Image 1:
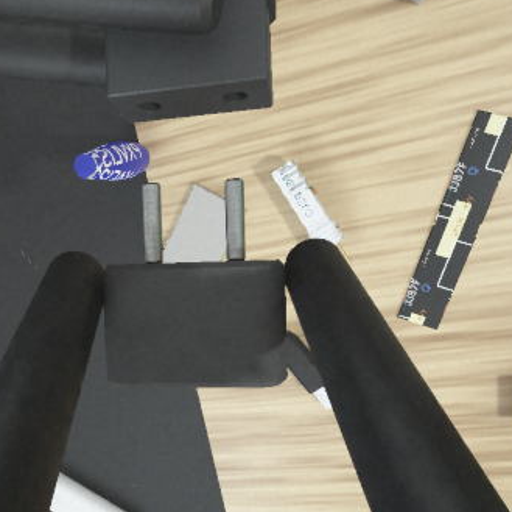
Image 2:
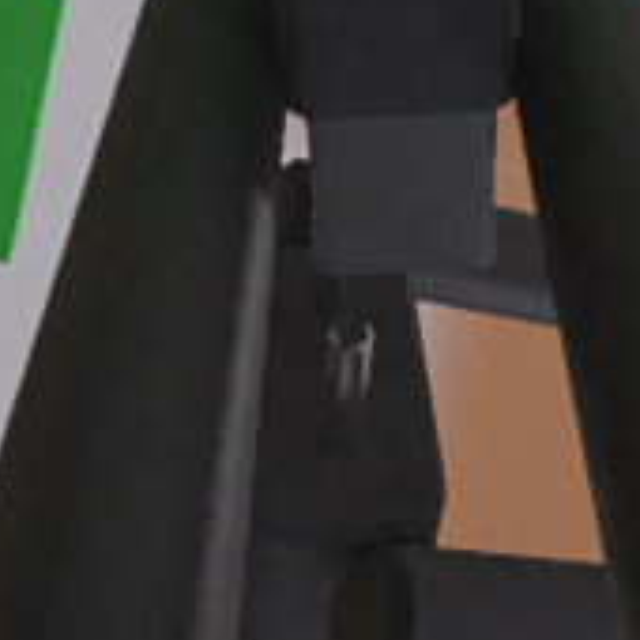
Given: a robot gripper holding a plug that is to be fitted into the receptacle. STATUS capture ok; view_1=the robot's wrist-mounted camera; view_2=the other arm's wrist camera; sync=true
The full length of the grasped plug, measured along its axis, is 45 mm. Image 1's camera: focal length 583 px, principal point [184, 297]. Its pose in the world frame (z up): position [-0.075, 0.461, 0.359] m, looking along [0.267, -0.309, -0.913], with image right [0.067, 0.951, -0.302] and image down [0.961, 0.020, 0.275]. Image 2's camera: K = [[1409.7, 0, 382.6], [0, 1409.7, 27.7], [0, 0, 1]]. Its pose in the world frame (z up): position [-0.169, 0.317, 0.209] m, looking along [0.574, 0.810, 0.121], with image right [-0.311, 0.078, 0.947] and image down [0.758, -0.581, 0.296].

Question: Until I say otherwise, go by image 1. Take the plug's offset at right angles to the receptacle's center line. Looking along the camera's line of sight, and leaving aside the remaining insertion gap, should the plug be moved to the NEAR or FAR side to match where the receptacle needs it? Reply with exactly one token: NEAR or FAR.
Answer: NEAR
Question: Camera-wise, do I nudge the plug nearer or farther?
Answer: nearer
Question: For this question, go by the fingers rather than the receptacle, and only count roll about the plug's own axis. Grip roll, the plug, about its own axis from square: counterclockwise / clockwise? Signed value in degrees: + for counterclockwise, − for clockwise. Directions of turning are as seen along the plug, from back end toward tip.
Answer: 6
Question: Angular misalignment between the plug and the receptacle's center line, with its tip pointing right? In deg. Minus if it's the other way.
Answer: 0
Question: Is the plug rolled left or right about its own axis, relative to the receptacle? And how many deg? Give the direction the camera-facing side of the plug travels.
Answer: Right, 5°
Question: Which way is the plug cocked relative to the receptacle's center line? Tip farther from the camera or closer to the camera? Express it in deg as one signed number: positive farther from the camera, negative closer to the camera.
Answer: -9
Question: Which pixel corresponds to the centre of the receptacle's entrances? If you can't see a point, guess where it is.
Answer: [191, 102]
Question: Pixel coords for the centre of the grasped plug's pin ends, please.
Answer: [192, 181]
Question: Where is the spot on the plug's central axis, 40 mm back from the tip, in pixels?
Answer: [197, 355]
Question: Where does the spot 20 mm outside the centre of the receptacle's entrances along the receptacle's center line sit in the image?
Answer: [194, 192]
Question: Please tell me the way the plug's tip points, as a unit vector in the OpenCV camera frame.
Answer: [-0.03, -1.00, -0.06]
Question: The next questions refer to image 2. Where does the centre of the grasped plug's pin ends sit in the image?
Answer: [344, 260]
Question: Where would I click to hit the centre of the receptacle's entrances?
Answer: [401, 139]
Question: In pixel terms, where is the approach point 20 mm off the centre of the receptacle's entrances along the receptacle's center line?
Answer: [408, 274]
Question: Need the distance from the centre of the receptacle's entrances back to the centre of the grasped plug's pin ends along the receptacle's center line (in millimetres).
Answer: 15.5 mm
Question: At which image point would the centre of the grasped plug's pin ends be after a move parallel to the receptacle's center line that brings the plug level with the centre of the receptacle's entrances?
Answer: [334, 154]
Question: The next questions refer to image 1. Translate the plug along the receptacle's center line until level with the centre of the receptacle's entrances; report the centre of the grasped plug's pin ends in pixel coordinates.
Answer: [190, 115]
